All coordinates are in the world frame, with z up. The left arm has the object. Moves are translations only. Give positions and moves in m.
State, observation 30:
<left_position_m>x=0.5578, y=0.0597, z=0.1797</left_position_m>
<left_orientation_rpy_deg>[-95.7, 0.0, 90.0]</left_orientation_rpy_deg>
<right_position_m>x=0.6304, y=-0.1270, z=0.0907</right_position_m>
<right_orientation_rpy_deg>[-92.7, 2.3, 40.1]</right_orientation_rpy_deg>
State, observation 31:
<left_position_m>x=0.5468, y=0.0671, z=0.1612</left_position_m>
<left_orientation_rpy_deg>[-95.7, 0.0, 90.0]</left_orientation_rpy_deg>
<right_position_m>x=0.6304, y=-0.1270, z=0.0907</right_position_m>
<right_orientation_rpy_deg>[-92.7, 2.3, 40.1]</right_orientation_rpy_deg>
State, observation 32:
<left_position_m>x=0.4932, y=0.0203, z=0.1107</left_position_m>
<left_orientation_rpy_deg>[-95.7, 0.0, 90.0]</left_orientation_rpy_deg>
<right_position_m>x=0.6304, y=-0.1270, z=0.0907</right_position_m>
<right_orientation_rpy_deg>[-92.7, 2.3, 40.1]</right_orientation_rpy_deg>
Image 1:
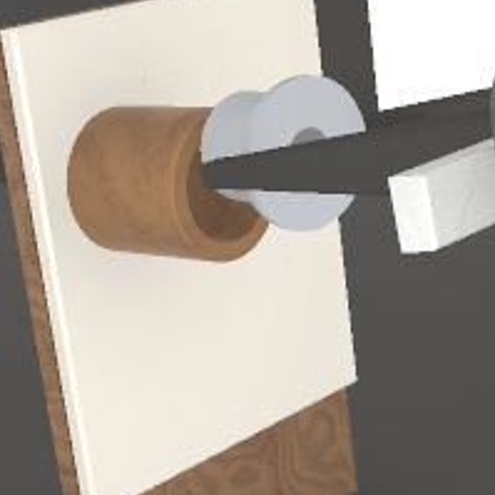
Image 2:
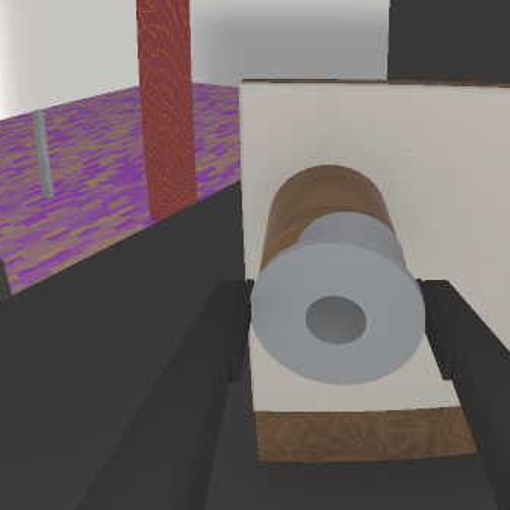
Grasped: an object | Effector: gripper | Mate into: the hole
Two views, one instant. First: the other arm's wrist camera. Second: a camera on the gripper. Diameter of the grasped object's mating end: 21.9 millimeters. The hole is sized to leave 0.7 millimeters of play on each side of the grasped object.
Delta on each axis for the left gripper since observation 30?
x=-0.0646, y=-0.0394, z=-0.0690

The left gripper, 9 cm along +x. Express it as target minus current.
x=0.0900, y=0.0000, z=0.0000

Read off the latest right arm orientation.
[-92.7, 2.3, 40.1]
